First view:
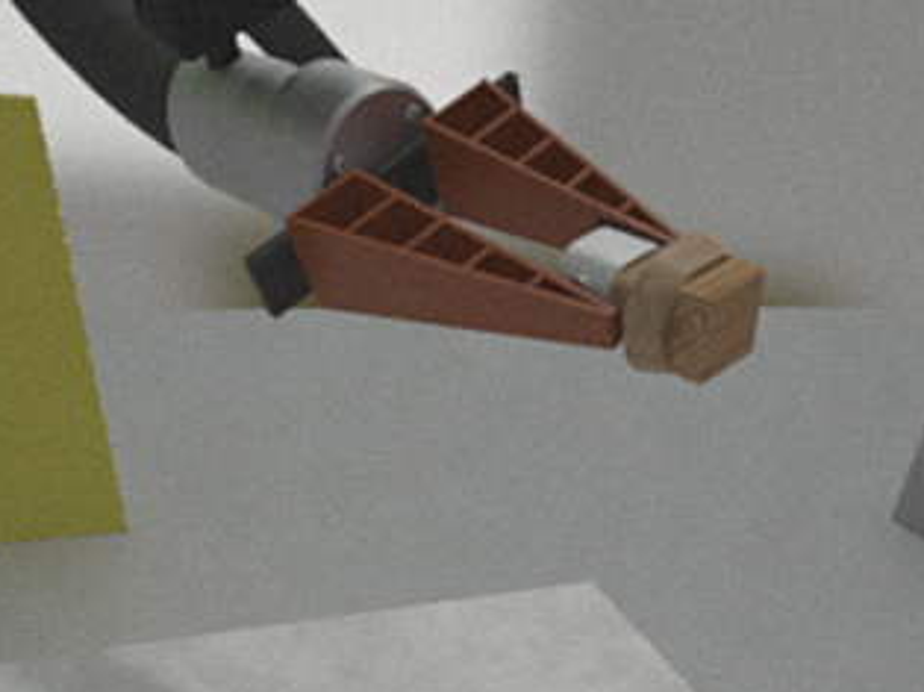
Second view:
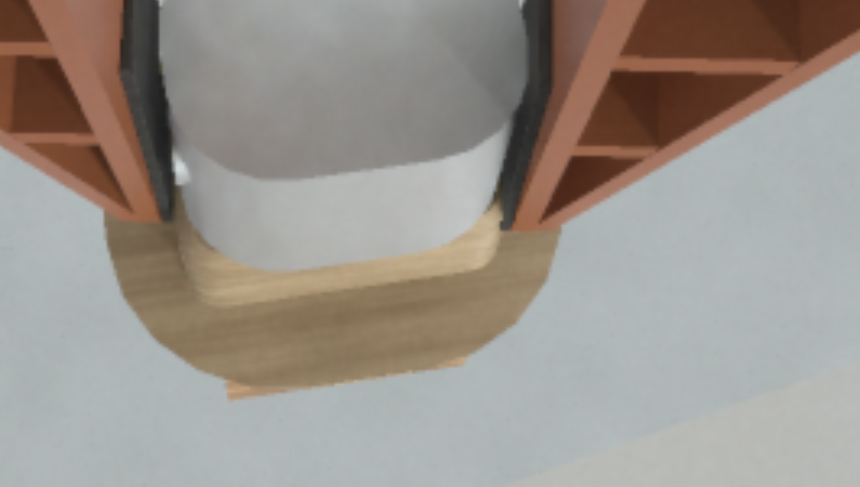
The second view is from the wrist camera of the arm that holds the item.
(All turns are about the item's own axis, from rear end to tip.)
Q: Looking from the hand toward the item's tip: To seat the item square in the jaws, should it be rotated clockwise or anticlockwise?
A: clockwise
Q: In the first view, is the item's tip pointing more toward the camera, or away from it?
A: toward
